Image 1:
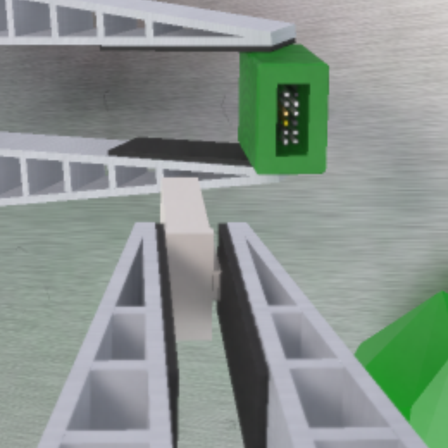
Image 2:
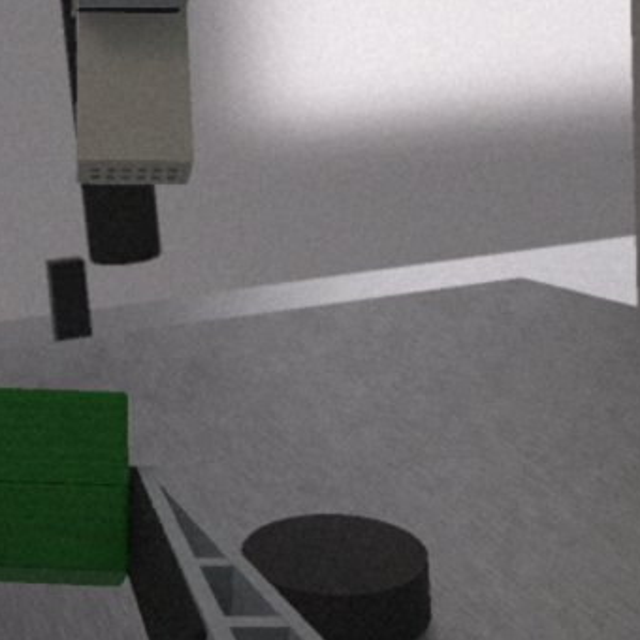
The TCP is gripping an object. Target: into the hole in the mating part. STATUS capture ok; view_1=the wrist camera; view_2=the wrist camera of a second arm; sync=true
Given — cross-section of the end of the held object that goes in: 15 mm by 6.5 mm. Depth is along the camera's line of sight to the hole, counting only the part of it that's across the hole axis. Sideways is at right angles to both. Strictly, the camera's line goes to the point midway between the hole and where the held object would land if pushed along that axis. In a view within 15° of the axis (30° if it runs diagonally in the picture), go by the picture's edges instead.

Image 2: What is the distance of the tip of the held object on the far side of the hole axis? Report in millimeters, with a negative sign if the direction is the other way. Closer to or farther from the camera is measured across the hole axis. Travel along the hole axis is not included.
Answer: -25.1
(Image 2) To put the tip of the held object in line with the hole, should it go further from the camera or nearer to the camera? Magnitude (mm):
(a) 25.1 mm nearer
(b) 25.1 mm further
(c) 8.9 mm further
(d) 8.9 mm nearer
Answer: b
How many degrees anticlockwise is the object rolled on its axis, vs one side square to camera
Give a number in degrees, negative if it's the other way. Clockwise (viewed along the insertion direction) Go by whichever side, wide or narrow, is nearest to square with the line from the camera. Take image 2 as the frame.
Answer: +4
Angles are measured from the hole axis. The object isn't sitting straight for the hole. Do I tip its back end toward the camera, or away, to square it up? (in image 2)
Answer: Away
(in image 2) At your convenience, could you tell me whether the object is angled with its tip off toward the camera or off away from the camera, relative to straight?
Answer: Away
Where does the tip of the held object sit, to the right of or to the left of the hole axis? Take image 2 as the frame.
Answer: Right
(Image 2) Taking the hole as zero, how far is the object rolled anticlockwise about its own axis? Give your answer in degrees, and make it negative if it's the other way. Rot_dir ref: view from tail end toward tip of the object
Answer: -1
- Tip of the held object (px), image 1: (178, 217)
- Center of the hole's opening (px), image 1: (292, 120)
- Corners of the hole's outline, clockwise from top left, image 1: (277, 83), (310, 83), (307, 155), (275, 156)
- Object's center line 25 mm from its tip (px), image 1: (187, 274)
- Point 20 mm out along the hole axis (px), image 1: (315, 147)
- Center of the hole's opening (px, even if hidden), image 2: (43, 403)
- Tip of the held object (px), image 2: (133, 174)
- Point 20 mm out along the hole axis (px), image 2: (47, 277)
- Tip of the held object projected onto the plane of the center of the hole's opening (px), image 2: (135, 345)
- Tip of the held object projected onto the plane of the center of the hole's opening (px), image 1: (168, 175)
